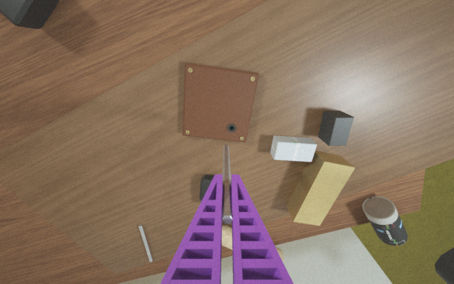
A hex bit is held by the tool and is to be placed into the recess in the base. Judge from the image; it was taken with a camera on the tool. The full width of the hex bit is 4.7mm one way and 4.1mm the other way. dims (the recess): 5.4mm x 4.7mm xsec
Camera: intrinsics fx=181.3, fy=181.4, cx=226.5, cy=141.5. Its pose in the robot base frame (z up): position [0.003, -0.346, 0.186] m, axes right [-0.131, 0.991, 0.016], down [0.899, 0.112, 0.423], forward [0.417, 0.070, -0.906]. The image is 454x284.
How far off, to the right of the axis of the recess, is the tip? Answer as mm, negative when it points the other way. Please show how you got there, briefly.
Tip at [226, 146], recess at [231, 128]
Gap along the axis ≈ 45.8 mm
Pushed straight in, it lands at [225, 127]
Its miss has a component of 6.1 px to the left
Scale that way ≈ 0.96 px/mm
Offset = 6.1 / 0.96 = 6.4 mm
Answer: -6.4
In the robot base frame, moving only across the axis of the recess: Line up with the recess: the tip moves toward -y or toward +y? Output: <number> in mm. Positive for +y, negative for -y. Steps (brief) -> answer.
Move to the right ≈ 6.3 mm, along [-0.20, 0.98, 0.00]
Move away from the viewer ≈ 1.8 mm, along [0.98, 0.20, 0.00]
y: 6.3 × 0.98 + 1.8 × 0.2 = 6.5 mm
Answer: 6.5
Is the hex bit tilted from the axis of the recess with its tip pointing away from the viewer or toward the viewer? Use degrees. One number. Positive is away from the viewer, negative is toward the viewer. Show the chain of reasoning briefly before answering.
Tip at [226, 146]
50 mm back along its center line: [226, 180]
If it were straight, that would be at [227, 186]
The difference has a component of 6.3 px toward the viewer
At about 1.47 px/mm, that's 6.3 / 1.47 = 4.3 mm
Its back end leans asin(4.3 / 50) = 5° that way, so its tip points away from the viewer
Answer: 5
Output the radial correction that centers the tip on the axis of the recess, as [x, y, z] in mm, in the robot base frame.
[0.5, 6.5, 0.0]
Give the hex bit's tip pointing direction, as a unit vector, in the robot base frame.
[0.08, 0.02, -1.00]
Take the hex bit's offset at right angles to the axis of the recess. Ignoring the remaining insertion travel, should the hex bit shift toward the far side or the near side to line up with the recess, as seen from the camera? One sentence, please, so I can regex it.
It should shift toward the far side.
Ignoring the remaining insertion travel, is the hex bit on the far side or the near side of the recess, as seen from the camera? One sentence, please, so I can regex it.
It is on the near side.
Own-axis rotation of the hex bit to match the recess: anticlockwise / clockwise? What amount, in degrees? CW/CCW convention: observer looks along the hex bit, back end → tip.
Unclear from this view: somewhere between 51 degrees clockwise and 3 degrees anticlockwise. I'd look again from closer, or from another side.
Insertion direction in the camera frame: [-0.02, -0.42, 0.91]
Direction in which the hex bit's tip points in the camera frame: [-0.01, -0.34, 0.94]
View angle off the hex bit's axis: 22 degrees
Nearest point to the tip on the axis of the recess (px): [234, 148]
